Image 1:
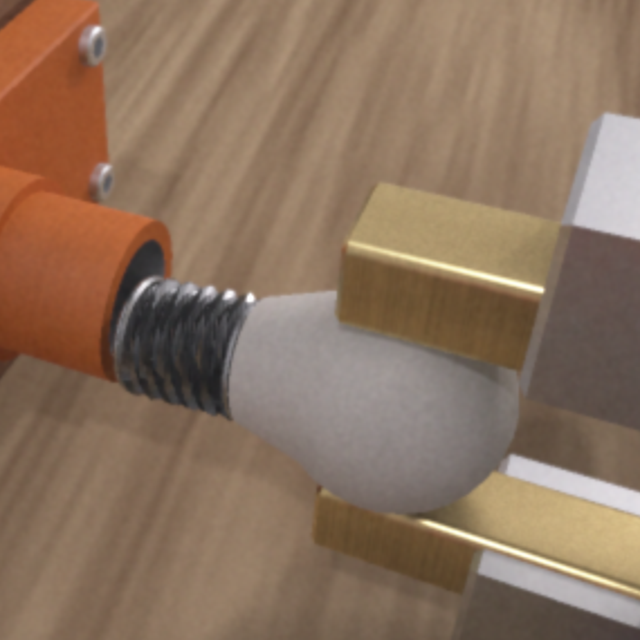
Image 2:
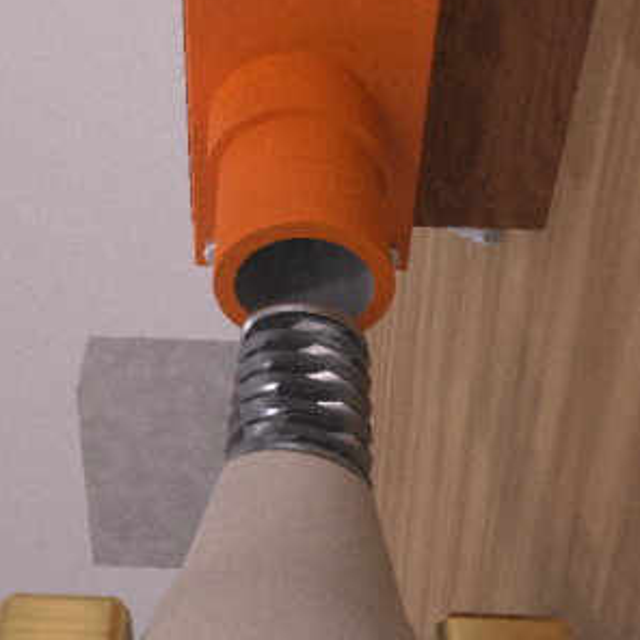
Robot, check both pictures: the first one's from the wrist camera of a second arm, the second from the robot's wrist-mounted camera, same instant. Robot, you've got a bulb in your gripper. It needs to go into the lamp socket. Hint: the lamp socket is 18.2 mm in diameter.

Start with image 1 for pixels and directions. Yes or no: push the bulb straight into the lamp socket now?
No. Swing the bulb's tail end 3° toward the bottom of the picture and 6° away from the viewer, pivoting on its leading end. Shift the bulb 4.1 mm toward the top of the picture and 3.9 mm away from the viewer. Then slide it straight in.
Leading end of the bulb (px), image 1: (141, 333)
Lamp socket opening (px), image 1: (138, 302)
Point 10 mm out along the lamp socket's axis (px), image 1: (203, 320)
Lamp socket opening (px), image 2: (303, 287)
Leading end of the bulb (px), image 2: (304, 338)
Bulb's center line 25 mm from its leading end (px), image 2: (291, 589)
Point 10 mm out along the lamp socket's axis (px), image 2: (308, 365)
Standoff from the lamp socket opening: 3.1 mm
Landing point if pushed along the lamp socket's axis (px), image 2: (303, 316)
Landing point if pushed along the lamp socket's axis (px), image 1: (120, 327)

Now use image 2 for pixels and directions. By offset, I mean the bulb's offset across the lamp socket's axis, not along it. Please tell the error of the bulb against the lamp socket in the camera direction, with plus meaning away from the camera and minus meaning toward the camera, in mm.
+5.6 mm

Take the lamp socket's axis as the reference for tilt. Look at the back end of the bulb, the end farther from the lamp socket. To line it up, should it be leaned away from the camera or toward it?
Toward it

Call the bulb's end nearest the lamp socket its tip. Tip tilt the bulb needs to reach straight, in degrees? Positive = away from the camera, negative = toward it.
+2°
